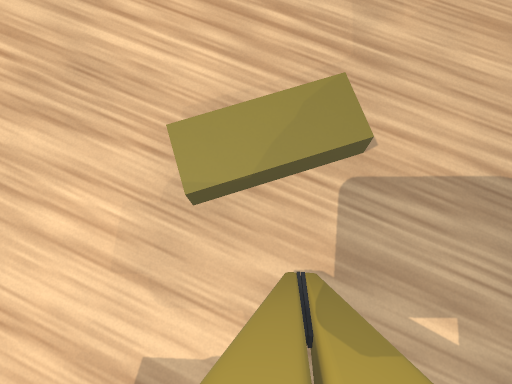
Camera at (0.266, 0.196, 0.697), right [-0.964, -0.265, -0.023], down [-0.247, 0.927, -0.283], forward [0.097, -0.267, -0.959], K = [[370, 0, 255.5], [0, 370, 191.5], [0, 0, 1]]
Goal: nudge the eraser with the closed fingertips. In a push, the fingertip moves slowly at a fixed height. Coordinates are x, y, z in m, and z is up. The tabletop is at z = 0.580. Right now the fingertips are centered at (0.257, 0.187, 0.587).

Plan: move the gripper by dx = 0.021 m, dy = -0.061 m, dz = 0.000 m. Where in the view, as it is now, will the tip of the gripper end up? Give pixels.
(281, 83)

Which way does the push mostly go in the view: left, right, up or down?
up

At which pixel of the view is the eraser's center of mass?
(268, 139)

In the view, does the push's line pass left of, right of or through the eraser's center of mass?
Right of it

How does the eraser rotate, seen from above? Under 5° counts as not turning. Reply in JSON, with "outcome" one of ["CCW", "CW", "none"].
{"outcome": "CCW"}
